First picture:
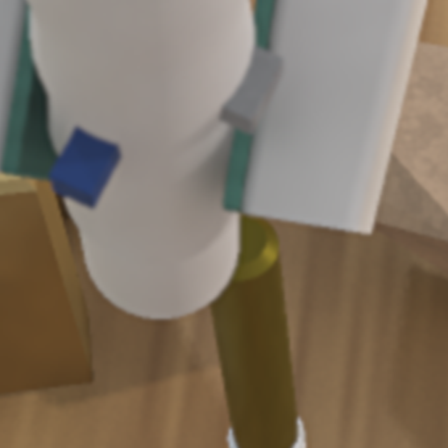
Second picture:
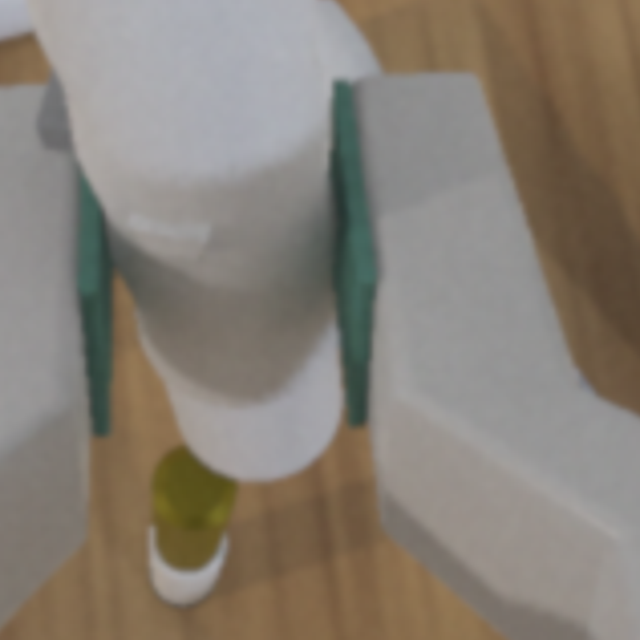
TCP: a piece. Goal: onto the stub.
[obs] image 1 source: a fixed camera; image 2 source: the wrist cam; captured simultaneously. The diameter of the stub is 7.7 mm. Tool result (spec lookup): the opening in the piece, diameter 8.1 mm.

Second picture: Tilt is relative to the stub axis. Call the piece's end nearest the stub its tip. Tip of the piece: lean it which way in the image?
Left
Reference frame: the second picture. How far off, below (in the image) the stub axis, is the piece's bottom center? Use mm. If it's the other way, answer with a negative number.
-6.0
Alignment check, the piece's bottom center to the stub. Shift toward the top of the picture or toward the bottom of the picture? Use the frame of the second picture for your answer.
Down
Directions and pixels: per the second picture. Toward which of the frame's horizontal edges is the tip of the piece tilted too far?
Toward the bottom edge
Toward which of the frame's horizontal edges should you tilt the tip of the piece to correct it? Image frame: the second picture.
Toward the top edge
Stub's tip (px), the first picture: (238, 240)
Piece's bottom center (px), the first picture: (161, 246)
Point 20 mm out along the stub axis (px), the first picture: (223, 130)
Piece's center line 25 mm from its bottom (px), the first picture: (153, 153)
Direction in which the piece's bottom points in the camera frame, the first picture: [-0.10, 0.29, 0.95]
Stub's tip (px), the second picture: (194, 484)
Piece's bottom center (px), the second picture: (258, 400)
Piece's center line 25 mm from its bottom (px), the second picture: (234, 280)
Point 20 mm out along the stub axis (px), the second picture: (198, 450)
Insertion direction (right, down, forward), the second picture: [-0.03, 0.36, 0.93]
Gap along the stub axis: 7.6 mm
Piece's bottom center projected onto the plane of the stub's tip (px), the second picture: (254, 415)
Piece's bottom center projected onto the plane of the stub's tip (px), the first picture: (169, 284)
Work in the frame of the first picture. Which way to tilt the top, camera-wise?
Away from the camera.
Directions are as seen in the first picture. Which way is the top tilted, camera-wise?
Toward the camera.
